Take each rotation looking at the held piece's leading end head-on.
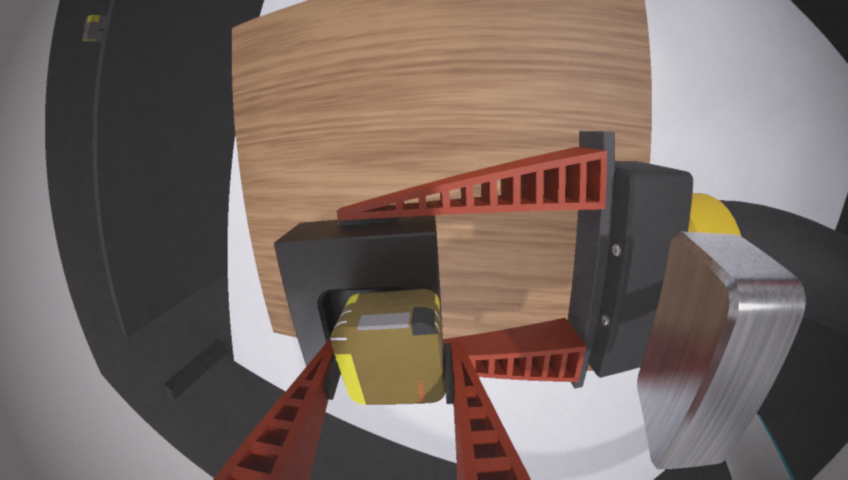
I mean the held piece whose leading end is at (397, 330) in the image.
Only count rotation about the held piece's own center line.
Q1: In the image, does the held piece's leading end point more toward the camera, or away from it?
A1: Away
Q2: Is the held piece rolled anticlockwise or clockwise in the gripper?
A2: Clockwise
